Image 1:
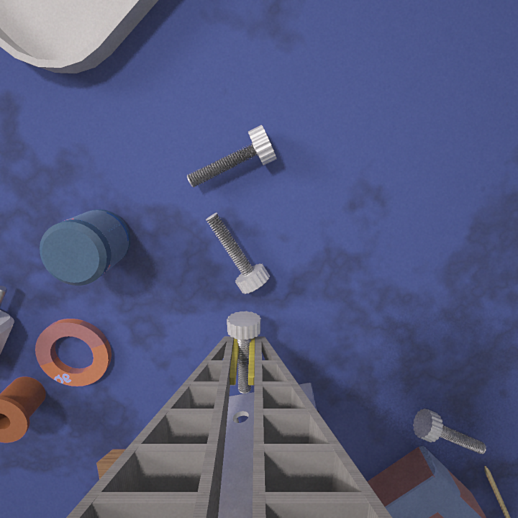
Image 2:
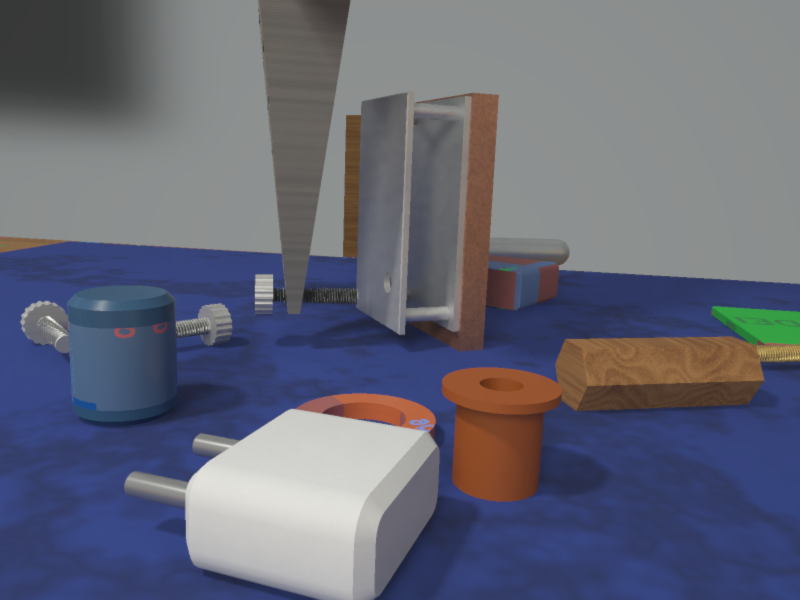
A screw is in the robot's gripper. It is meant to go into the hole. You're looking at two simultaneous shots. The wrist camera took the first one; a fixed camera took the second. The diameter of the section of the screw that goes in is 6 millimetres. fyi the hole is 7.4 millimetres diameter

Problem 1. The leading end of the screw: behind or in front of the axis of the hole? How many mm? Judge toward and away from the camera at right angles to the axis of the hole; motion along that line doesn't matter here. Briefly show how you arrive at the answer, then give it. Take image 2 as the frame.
Image 2: leading end at (357, 296), hole at (387, 282)
Image 1: leading end at (244, 389), hole at (240, 417)
Let g be the gap along the axis, d the offset away from image 2's camera, and s the offset downward in image 2
s ≈ 4.6 mm
In image 2 it looks 10.9 mm out along the axis: 0.93 g + 0.36 d = 10.9
In image 1 it looks 4.9 mm across the axis (right is positive): 1.0 d + 0.04 s = 4.9
Solving: g = 9.9 mm, d = 4.7 mm
Answer: 4.7 mm behind
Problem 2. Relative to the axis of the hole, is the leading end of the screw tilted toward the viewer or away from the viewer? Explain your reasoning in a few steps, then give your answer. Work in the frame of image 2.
If it were straight, the screw would be seen about 71° from end-on
It's seen about 82° from end-on
Its back end leans 82 - 71 = 11° away from the viewer, so its leading end points toward the viewer
Answer: Toward
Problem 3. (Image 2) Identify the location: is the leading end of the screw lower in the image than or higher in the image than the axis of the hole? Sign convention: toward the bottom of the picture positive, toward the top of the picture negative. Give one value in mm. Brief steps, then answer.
Leading end at (357, 296), hole at (387, 282)
Gap along the axis ≈ 9.9 mm
Pushed straight in, it lands at (383, 295)
Its miss has a component of 12.8 px toward the bottom of the picture
Scale that way ≈ 2.77 px/mm
Offset = 12.8 / 2.77 = 4.6 mm
Answer: 4.6
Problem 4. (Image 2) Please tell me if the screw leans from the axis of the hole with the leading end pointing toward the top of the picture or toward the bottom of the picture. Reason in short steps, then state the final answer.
Leading end at (357, 296)
30 mm back along its center line: (272, 295)
If it were straight, that would be at (274, 299)
The difference has a component of 4.4 px toward the top of the picture
At about 2.89 px/mm, that's 4.4 / 2.89 = 1.5 mm
Its back end leans asin(1.5 / 30) = 3° that way, so its leading end points toward the bottom of the picture
Answer: Down
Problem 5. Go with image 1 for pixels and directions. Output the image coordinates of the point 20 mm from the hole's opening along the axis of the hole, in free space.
(230, 379)
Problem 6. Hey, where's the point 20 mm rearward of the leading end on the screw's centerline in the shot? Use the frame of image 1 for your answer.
(244, 351)
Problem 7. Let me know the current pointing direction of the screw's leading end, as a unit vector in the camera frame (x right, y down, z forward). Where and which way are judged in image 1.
[0.00, 0.95, 0.30]
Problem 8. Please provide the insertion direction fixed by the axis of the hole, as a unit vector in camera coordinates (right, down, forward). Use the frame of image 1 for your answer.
[0.20, 0.94, 0.28]
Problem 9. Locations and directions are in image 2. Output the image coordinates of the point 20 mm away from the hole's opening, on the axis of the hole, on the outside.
(333, 284)
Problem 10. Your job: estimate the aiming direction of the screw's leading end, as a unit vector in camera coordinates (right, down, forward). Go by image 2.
[0.98, 0.01, 0.19]
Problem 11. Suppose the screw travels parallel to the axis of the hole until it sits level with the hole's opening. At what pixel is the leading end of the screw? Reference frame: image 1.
(249, 407)
